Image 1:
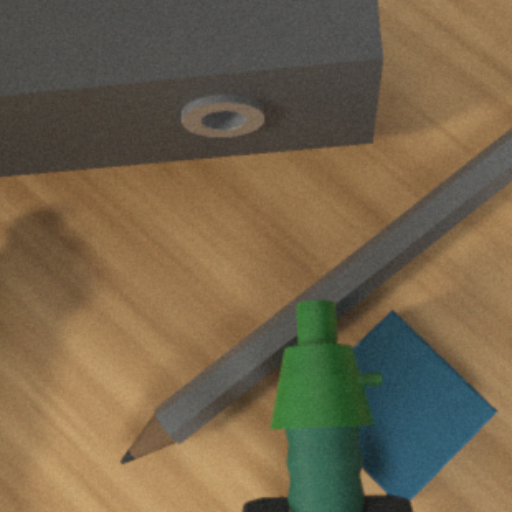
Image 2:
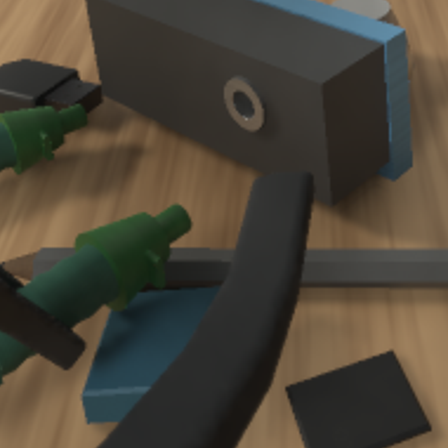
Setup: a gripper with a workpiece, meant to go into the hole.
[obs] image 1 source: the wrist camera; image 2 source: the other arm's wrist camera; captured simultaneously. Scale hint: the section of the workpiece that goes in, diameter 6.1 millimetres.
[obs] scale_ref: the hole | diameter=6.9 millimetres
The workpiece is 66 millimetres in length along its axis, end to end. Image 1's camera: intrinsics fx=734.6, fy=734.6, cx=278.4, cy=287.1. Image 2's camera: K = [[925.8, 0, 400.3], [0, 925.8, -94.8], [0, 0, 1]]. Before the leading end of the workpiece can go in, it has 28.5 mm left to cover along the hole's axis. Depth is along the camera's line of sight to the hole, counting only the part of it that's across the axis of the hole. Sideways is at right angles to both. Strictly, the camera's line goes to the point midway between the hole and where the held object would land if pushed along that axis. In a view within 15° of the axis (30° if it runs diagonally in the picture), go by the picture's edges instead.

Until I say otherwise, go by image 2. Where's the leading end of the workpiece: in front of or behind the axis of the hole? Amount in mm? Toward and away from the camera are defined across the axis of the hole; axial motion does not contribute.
in front, 5.0 mm
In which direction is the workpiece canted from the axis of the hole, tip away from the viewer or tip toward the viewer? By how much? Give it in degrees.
toward, 1°
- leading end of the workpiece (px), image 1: [315, 303]
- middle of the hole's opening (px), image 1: [223, 120]
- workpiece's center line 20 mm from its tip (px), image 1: [322, 435]
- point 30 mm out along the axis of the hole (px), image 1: [233, 312]
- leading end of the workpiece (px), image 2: [182, 217]
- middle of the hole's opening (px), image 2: [243, 104]
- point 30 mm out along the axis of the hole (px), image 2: [133, 172]
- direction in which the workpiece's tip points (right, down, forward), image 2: [0.63, -0.29, 0.72]
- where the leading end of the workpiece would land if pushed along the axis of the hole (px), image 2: [283, 147]
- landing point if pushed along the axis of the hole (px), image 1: [302, 130]
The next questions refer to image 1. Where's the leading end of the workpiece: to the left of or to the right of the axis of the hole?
right
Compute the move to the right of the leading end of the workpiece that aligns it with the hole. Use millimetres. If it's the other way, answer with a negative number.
-12.4
